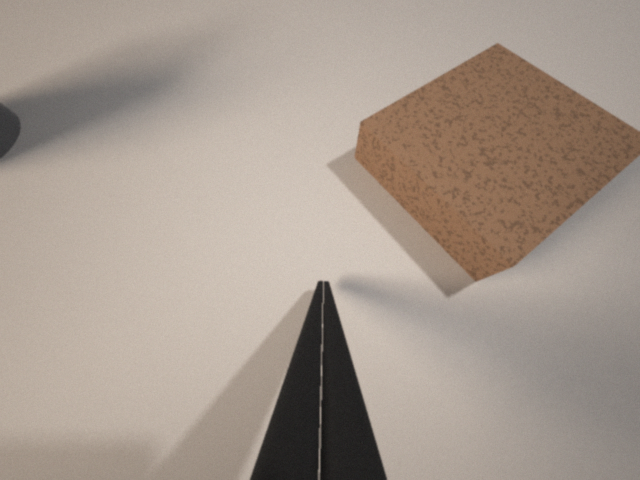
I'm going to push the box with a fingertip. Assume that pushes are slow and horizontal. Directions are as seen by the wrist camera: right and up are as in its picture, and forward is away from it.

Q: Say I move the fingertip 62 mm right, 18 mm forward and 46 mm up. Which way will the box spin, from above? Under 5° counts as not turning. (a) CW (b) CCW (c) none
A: c

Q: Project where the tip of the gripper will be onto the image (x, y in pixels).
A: (445, 188)

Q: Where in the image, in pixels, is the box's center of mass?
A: (487, 150)
